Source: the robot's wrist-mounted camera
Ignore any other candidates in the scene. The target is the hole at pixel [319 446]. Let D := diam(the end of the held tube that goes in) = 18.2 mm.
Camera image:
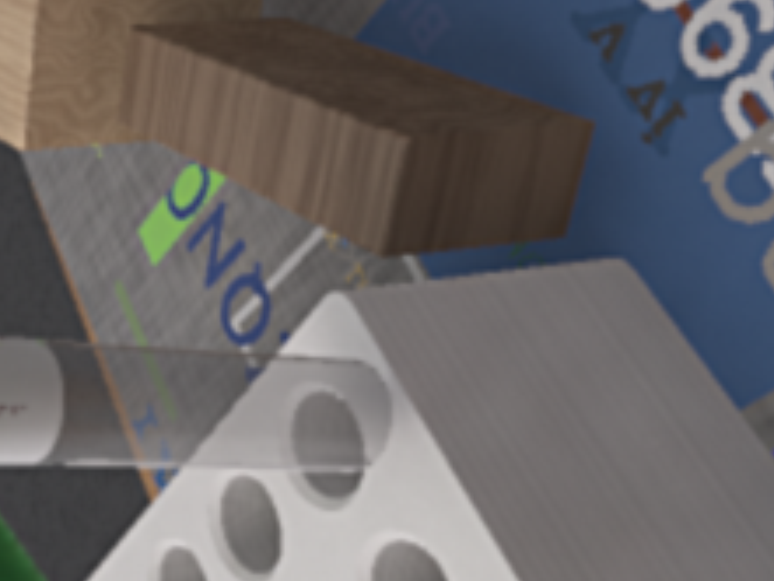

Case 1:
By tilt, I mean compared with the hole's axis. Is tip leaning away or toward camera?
away
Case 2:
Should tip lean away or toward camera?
toward
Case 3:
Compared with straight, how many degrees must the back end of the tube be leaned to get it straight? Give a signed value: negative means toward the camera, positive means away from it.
+4.3°
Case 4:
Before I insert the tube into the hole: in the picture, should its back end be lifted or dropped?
Dropped
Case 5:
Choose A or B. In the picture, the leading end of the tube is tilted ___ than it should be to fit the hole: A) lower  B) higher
A
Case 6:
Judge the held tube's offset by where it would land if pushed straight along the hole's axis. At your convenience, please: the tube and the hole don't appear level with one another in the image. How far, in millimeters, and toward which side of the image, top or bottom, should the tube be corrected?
Toward the bottom, 4.2 mm
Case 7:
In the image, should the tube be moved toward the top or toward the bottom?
Bottom
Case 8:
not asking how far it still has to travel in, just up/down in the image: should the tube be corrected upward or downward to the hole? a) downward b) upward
a
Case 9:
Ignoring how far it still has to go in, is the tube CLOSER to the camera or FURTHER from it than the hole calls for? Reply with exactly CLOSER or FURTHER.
CLOSER
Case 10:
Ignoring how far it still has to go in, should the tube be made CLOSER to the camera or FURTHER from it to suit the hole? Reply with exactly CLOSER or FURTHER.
FURTHER
